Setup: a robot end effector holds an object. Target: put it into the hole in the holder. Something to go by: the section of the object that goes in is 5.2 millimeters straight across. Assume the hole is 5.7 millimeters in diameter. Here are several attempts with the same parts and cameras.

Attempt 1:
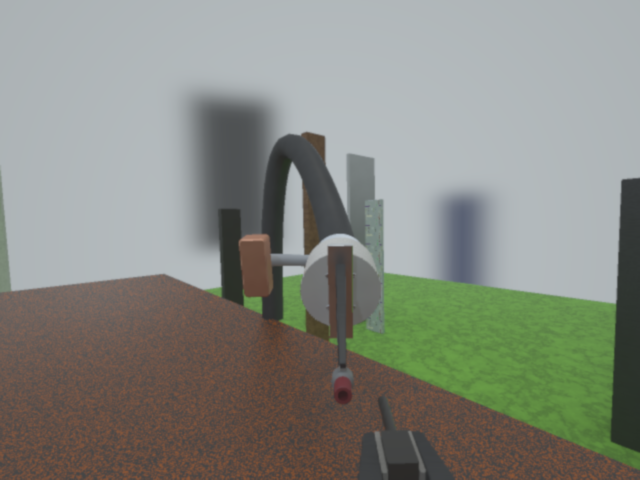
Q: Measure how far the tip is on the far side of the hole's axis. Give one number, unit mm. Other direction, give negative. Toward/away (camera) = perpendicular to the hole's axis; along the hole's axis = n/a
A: 5.2

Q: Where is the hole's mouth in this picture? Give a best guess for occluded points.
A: (343,395)

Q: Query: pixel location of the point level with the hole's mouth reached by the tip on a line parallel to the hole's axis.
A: (382,400)

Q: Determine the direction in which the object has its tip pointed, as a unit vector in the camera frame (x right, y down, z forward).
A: [0.04, 0.00, 1.00]

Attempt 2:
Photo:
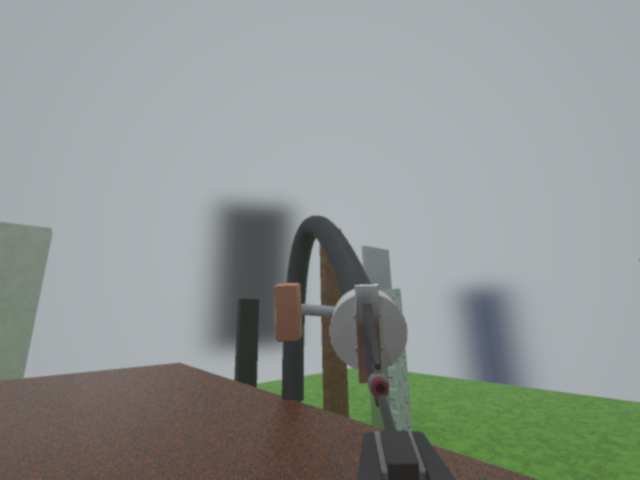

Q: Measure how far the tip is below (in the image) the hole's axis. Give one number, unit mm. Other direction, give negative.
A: 3.8

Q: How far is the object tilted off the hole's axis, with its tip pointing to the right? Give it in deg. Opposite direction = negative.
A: -3

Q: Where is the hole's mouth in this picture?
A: (380,388)

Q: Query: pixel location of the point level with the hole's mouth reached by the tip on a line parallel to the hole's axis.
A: (381,395)

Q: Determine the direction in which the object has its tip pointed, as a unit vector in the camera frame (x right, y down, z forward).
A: [0.04, -0.02, 1.00]

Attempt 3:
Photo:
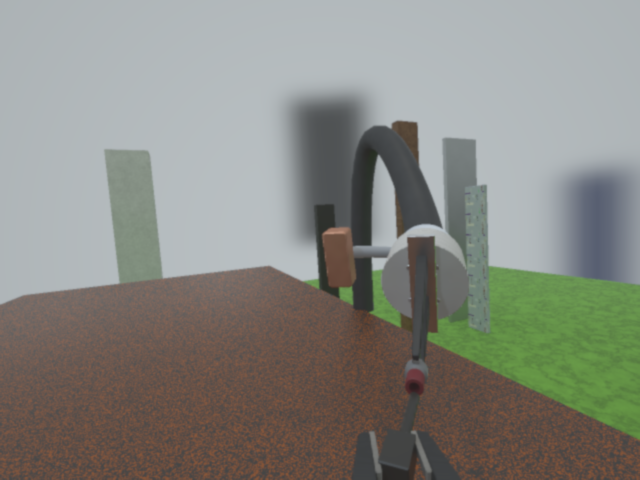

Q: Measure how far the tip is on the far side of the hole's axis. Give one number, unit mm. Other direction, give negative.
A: 3.8

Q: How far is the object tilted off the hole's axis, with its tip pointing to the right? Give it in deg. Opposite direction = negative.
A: 4

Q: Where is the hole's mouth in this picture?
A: (414,387)

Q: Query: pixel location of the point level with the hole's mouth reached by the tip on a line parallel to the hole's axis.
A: (414,394)

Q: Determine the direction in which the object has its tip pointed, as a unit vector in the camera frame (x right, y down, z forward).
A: [0.40, -0.11, 0.91]

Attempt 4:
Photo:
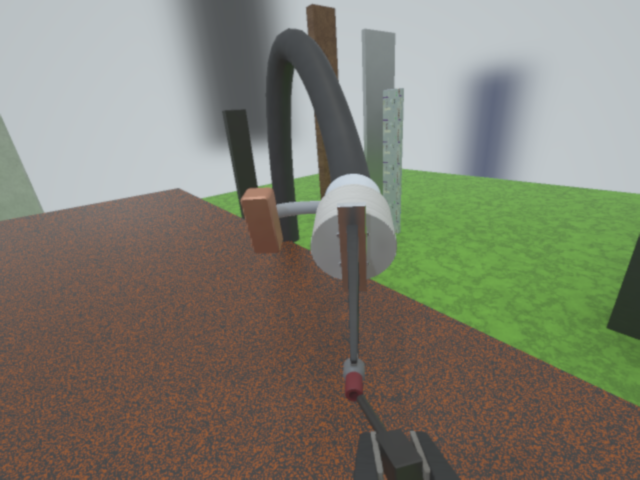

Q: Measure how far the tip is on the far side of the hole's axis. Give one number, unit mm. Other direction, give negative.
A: -1.5

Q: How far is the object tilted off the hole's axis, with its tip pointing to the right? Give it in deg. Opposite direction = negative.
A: -18

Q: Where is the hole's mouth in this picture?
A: (353,395)

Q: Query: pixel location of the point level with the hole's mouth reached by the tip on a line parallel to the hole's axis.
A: (360,393)

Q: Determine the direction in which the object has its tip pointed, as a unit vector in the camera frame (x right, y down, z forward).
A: [-0.23, -0.04, 0.97]
